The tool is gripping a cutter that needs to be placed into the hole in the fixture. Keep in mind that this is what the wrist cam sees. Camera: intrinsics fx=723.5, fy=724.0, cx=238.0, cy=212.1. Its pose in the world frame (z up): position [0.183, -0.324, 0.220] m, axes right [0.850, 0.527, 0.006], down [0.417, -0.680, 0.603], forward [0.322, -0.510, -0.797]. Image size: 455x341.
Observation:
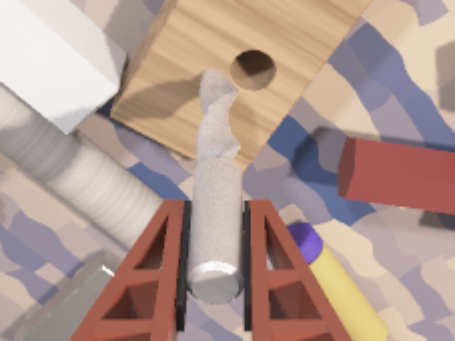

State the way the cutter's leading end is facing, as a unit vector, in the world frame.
[0.00, 0.00, -1.00]
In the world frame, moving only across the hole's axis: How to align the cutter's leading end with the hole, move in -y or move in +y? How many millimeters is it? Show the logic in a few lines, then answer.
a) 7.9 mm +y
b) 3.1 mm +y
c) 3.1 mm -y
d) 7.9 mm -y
Move right ≈ 9.8 mm, along [0.85, 0.53, 0.00]
Move away from the camera ≈ -3.2 mm, along [0.53, -0.85, 0.00]
y: 9.8 × 0.53 + -3.2 × -0.85 = 7.9 mm
=> a
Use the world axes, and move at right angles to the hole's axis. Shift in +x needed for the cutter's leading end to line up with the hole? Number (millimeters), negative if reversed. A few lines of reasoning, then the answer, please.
Move right ≈ 9.8 mm, along [0.85, 0.53, 0.00]
Move away from the camera ≈ -3.2 mm, along [0.53, -0.85, 0.00]
x: 9.8 × 0.85 + -3.2 × 0.53 = 6.6 mm
=> 6.6
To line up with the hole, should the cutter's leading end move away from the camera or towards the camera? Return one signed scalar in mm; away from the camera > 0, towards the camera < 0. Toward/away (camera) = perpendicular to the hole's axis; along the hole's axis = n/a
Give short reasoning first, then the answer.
Leading end at (219, 82), hole at (252, 71)
Gap along the axis ≈ 0.2 mm
Pushed straight in, it lands at (219, 81)
Its miss has a component of 9.8 px away from the camera
Scale that way ≈ 3.08 px/mm
Offset = 9.8 / 3.08 = 3.2 mm
=> -3.2
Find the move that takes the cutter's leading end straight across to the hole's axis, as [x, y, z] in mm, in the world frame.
[6.6, 7.9, 0.0]
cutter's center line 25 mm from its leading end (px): (218, 124)
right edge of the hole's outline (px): (275, 71)
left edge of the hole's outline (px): (230, 71)
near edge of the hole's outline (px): (253, 50)
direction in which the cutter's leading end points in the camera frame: [-0.01, -0.60, 0.80]
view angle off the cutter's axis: 27 degrees
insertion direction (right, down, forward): [-0.01, -0.60, 0.80]
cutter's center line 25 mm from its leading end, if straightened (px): (218, 124)
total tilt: 0 degrees
